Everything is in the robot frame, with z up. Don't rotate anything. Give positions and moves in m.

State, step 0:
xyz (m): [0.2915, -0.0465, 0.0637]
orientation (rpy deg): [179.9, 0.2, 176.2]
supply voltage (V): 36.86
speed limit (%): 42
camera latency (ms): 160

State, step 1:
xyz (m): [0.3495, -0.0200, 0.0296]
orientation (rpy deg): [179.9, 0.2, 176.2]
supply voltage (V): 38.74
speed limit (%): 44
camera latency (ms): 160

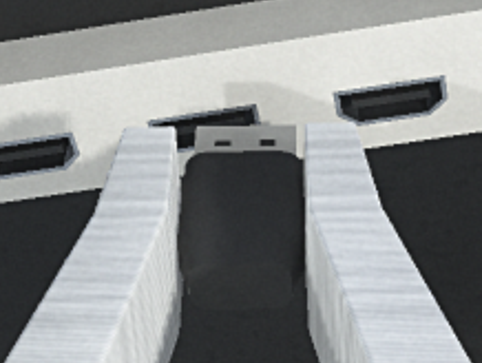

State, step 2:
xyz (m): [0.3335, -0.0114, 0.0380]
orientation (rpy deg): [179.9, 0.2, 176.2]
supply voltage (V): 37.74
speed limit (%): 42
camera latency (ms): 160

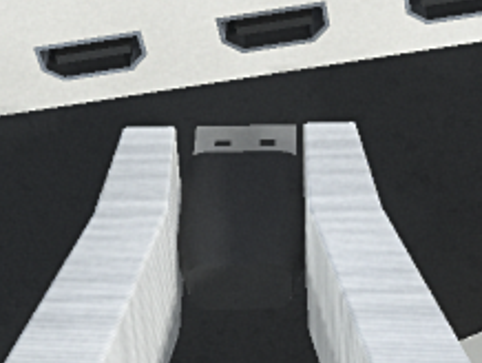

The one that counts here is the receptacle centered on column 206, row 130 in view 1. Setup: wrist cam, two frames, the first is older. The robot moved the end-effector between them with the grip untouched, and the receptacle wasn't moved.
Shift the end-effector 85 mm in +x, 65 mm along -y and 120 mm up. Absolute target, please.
[0.4185, -0.0764, 0.1580]
